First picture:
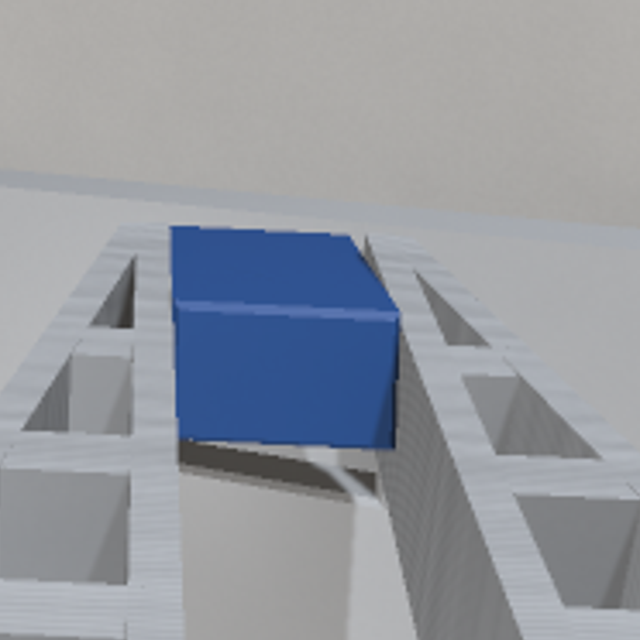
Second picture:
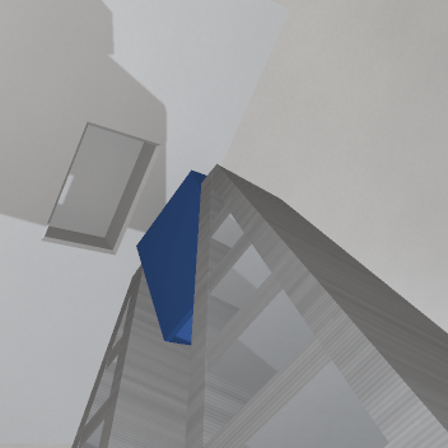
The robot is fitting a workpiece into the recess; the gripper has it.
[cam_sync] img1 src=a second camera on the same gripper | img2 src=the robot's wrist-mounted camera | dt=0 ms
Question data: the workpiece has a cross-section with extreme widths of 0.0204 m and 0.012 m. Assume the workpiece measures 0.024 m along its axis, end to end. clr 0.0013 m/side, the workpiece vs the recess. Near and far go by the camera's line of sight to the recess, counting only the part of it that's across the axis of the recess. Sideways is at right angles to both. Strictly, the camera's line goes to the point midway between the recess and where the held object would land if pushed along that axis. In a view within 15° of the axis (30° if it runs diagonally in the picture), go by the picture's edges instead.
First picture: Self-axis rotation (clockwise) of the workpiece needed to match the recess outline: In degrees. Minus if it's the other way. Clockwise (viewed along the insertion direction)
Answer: -2
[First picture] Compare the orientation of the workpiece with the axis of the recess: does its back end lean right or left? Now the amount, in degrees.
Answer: Right, 16°
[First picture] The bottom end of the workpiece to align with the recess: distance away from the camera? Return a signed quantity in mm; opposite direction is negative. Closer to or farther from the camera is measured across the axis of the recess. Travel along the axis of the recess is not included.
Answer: 14.3
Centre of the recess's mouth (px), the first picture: (274, 416)
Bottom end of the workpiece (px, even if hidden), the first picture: (254, 283)
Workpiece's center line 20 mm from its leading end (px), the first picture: (279, 360)
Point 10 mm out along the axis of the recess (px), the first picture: (256, 459)
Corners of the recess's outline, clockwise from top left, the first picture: (177, 337), (376, 364), (377, 501), (176, 466)
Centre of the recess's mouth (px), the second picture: (102, 191)
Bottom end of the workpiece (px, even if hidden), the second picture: (187, 214)
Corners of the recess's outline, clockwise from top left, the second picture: (89, 125), (157, 147), (113, 251), (45, 238)
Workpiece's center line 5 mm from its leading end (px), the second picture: (194, 232)
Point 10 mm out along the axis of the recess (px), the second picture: (119, 214)
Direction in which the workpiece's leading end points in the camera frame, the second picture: [-0.26, -0.59, 0.76]
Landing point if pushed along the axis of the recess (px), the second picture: (176, 203)
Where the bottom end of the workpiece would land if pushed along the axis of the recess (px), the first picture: (262, 268)
